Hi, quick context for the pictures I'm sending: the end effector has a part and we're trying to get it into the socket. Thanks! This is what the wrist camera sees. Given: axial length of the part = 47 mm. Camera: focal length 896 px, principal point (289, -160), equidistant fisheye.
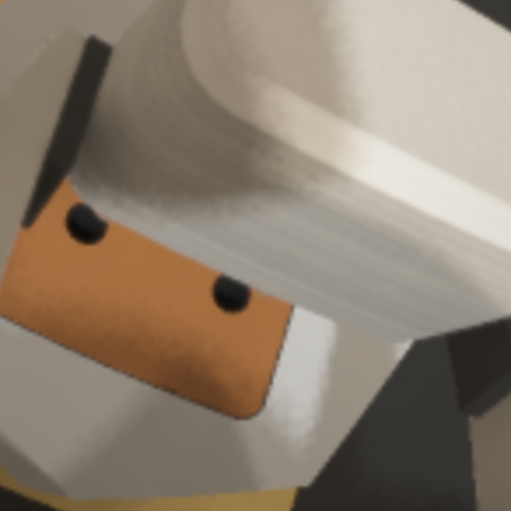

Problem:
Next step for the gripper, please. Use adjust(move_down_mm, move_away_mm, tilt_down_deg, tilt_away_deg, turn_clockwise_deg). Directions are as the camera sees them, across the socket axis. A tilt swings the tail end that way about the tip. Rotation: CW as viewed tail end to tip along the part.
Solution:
adjust(0.3, -0.1, 0, 0, 0)
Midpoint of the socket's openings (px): (160, 260)
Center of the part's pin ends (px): (188, 243)
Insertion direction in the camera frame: [-0.49, 0.56, 0.67]
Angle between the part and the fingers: 62°
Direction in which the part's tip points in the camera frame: [-0.48, 0.56, 0.67]
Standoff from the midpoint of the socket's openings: 8.3 mm
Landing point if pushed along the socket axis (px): (159, 257)
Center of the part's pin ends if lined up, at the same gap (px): (189, 246)
